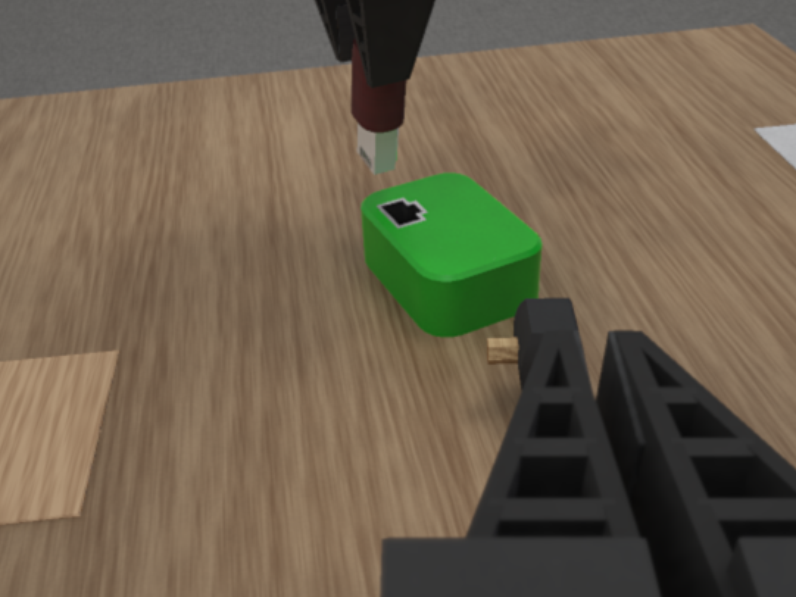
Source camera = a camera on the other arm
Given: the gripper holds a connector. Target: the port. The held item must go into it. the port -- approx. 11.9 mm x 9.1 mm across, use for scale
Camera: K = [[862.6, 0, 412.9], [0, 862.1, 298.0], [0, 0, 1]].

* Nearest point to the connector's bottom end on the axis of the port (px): [399, 184]
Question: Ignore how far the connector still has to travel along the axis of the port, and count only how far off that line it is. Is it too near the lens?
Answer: No
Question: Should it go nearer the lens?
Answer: Yes
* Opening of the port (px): [400, 212]
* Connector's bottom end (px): [375, 161]
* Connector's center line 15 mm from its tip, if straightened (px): [372, 113]
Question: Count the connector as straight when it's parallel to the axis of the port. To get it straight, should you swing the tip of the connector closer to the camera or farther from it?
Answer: closer
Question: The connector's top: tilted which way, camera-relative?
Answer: Toward the camera.
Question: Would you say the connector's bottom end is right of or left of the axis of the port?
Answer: Left
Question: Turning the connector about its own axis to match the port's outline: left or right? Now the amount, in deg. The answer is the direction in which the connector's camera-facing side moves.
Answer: 0°
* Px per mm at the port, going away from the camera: 1.8
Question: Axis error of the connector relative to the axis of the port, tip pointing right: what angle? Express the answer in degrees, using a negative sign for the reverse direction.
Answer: -5
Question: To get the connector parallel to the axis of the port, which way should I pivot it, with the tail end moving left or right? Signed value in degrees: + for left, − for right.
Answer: 5
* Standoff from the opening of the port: 9.1 mm
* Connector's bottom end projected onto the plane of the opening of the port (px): [377, 188]
